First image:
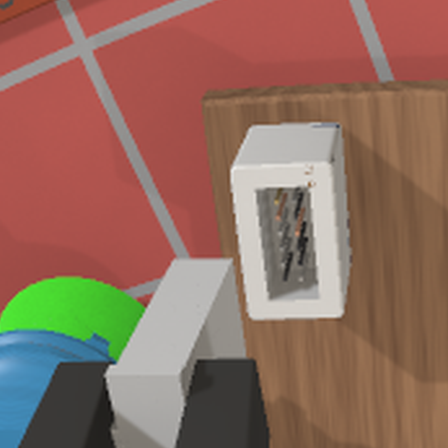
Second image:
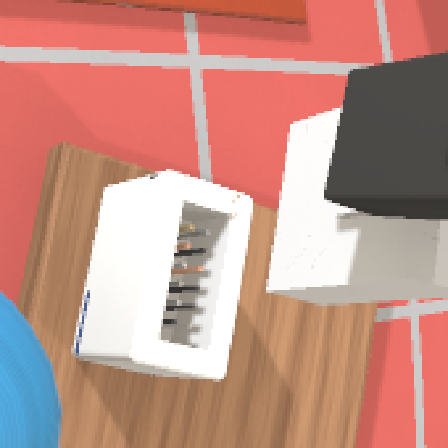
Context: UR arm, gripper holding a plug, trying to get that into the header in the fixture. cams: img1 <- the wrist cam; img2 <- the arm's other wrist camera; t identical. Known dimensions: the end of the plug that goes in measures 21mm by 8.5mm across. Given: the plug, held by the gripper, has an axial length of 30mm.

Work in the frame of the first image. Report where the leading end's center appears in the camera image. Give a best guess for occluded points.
x=213, y=323

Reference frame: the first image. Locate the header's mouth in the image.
x=288, y=245

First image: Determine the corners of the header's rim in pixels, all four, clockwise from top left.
x=255, y=188, x=309, y=186, x=319, y=299, x=268, y=300

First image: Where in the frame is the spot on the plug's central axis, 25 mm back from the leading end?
x=168, y=430

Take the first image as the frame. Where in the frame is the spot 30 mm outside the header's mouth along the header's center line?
x=263, y=337

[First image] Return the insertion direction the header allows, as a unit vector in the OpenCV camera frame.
[0.04, -0.54, 0.84]

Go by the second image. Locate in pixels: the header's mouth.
x=196, y=275

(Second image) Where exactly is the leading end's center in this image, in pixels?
x=305, y=214

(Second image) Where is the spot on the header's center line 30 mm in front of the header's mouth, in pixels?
x=321, y=264

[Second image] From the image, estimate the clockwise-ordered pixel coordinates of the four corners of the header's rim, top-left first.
x=183, y=200, x=231, y=215, x=208, y=351, x=158, y=339

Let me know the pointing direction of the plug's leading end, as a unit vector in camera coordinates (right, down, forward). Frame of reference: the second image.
[-0.31, 0.15, 0.94]

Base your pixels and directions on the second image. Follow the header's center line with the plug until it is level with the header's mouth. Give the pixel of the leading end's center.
x=167, y=237

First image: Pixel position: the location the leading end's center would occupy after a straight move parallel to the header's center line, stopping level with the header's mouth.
x=249, y=222

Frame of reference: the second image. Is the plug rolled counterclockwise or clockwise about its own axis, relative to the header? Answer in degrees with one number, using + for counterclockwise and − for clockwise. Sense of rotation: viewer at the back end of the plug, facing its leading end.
0

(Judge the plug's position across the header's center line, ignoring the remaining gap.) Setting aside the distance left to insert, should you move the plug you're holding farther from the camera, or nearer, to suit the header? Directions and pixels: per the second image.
Farther

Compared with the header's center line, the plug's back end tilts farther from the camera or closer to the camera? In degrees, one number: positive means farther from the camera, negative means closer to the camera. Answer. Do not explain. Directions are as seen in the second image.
-3

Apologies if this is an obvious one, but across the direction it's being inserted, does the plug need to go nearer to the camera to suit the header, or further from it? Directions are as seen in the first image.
further

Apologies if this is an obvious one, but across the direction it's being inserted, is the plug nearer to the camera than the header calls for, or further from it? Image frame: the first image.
nearer
